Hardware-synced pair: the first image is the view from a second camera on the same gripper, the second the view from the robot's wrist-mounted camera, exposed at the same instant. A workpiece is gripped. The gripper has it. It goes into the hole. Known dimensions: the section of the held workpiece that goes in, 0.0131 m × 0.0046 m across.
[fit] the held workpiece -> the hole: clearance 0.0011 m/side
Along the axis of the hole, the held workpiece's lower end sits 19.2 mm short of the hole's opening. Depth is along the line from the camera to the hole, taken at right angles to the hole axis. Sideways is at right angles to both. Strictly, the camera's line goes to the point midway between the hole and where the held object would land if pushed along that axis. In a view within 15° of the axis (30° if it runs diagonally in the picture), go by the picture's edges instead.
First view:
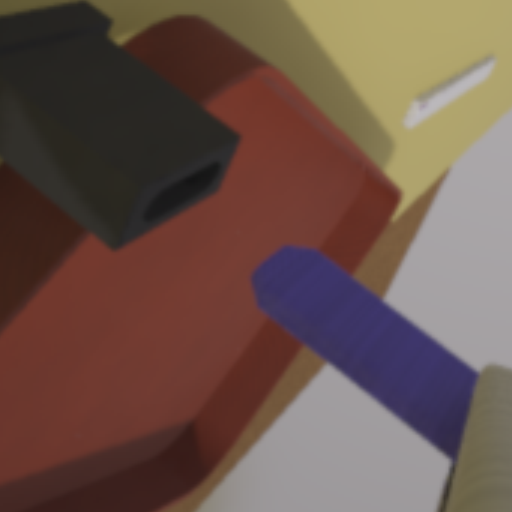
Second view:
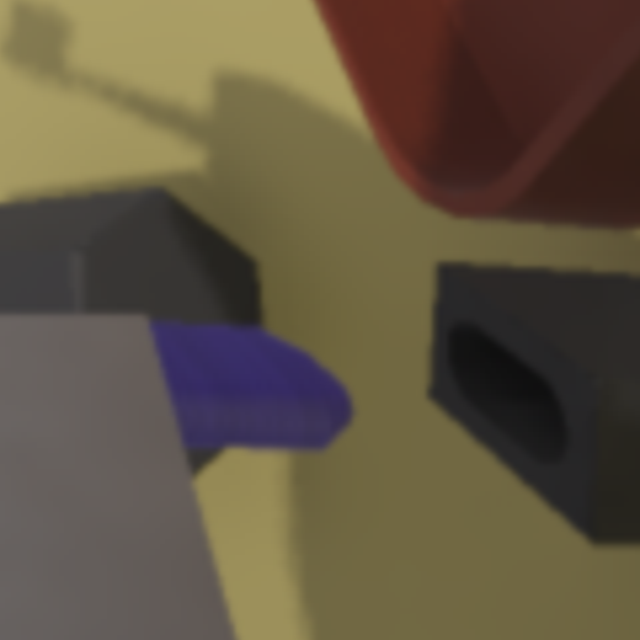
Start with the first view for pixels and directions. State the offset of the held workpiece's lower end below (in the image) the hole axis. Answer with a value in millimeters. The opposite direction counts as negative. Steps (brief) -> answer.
Leading end at (268, 261), hole at (184, 190)
Gap along the axis ≈ 19.2 mm
Pushed straight in, it lands at (180, 192)
Its miss has a component of 3.8 px down in the image
Scale that way ≈ 7.24 px/mm
Offset = 3.8 / 7.24 = 0.5 mm
Answer: 0.5

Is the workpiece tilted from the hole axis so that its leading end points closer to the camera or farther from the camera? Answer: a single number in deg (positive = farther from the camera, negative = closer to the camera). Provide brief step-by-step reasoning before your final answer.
If it were straight, the workpiece would be seen about 73° from end-on
It's seen about 74° from end-on
Its rear end leans 74 - 73 = 1° farther from the camera, so its leading end points closer to the camera
Answer: -1

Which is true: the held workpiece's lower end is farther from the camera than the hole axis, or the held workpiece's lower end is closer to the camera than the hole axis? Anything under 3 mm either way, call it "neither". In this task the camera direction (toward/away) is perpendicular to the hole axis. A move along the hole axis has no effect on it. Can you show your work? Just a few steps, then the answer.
The first view: leading end at (268, 261), hole at (184, 190)
The second view: leading end at (326, 388), hole at (503, 389)
Let g be the gap along the axis, d the offset away from the first view's camera, and s the offset downward in the first view
s ≈ 0.5 mm
In the first view it looks 17.2 mm out along the axis: 0.91 g + 0.41 d = 17.2
In the second view it looks 0.5 mm across the axis (down is positive): -0.95 d - 0.31 s = 0.5
Solving: g = 19.2 mm, d = -0.7 mm
Answer: neither
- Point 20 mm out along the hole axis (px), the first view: (276, 262)
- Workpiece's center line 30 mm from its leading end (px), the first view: (422, 380)
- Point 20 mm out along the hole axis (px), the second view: (313, 381)
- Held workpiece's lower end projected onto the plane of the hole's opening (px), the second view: (510, 396)
